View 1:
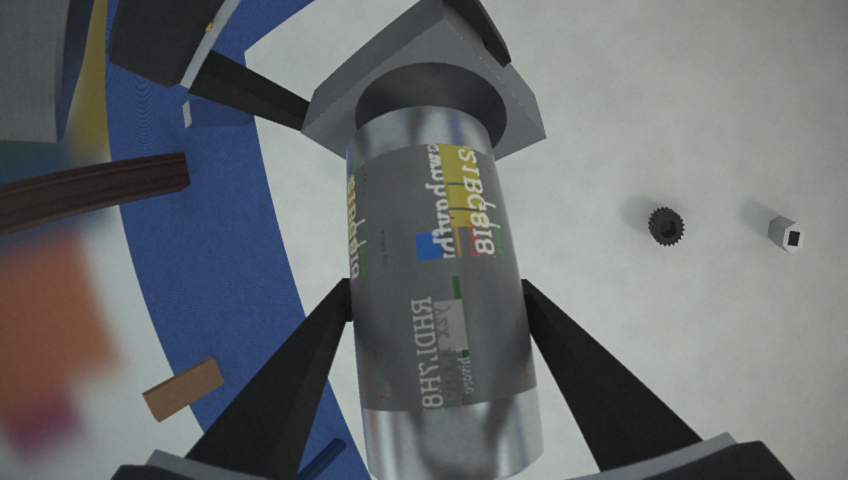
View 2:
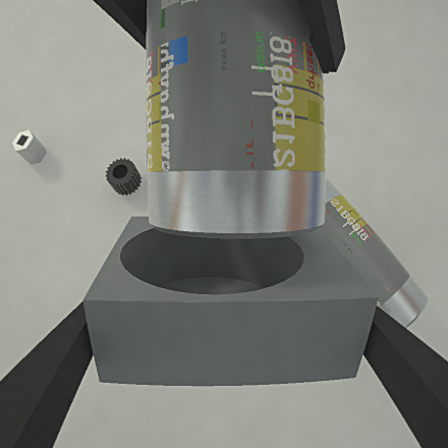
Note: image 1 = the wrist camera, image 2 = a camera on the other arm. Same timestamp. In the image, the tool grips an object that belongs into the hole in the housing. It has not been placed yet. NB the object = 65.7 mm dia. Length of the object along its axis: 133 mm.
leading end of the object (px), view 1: (418, 150)
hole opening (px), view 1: (430, 124)
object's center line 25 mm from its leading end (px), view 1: (424, 198)
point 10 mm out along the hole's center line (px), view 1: (430, 140)
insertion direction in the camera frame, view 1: [0.02, -0.89, 0.46]
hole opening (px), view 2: (212, 248)
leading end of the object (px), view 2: (236, 223)
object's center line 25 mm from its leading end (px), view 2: (236, 157)
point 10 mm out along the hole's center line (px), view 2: (212, 223)
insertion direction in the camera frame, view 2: [0.00, 0.93, 0.37]
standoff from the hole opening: 9.4 mm
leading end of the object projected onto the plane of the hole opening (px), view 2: (235, 246)
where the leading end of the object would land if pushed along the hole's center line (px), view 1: (418, 135)

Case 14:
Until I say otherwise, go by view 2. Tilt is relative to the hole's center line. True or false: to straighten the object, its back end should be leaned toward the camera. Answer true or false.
true

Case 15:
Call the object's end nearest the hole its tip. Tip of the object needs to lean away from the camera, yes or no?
Yes

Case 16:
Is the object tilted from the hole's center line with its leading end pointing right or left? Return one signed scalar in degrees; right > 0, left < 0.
1.5

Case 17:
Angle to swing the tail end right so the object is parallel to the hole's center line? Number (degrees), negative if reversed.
1.5

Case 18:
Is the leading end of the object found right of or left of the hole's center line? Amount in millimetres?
9.1 mm right

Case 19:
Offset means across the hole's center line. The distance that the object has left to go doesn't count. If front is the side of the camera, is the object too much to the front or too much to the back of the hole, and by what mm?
Too much to the back, 2.4 mm.

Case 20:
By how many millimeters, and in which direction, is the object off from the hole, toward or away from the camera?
2.4 mm away from the camera
